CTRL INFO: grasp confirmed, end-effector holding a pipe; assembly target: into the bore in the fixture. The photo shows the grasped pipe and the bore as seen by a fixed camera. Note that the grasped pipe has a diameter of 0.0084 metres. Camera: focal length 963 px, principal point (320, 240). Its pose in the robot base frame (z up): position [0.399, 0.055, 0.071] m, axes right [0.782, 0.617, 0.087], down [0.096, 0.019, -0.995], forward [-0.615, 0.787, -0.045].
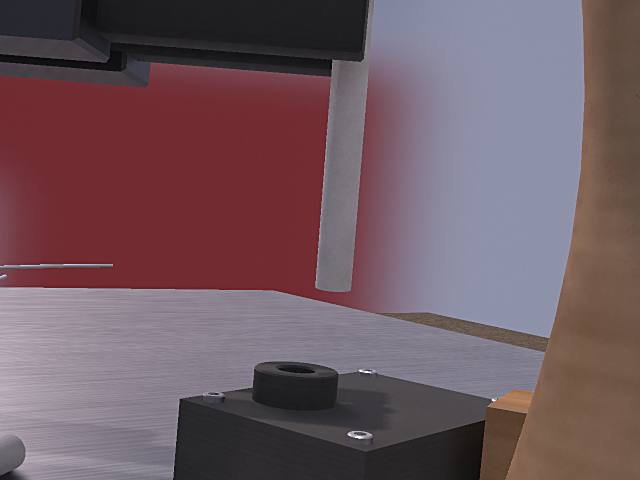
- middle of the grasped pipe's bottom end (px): (333, 288)
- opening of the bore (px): (296, 369)
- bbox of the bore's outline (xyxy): [277, 365, 316, 372]
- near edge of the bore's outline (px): (296, 372)
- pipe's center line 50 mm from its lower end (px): (350, 72)
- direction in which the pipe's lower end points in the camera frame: [-0.07, 0.99, 0.13]
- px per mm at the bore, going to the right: 4.1
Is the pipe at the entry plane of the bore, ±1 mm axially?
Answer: no
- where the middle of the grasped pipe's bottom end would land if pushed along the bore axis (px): (325, 376)
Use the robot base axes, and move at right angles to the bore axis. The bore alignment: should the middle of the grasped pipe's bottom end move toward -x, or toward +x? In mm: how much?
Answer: -x, 9.6 mm
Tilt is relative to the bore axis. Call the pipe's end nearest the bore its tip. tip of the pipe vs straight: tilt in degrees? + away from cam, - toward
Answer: +5°
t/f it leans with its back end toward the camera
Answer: true
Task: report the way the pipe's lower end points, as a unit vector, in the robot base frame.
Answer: [-0.04, 0.08, -1.00]
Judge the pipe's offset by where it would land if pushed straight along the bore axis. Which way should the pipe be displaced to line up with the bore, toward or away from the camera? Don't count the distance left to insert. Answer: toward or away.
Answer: away
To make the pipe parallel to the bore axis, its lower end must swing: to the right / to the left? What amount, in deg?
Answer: left, 1°
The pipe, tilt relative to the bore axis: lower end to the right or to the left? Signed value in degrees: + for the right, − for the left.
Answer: 1
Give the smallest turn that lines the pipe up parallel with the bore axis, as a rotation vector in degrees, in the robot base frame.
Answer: [-4, -3, 0]
